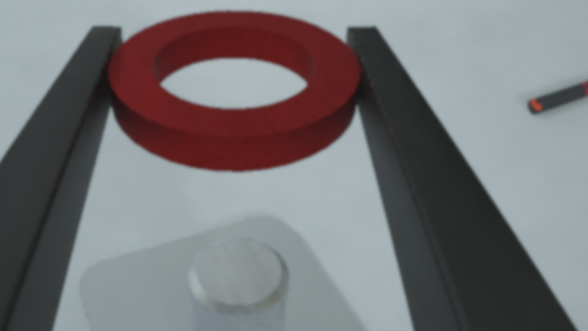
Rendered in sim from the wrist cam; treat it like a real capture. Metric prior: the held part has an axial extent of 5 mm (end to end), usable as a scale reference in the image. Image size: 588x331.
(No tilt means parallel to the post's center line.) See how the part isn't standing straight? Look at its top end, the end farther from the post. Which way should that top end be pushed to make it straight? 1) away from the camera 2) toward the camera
2
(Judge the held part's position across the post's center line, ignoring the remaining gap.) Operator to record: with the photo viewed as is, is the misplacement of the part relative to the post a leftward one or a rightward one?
Leftward
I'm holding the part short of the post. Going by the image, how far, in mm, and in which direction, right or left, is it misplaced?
0.9 mm, left
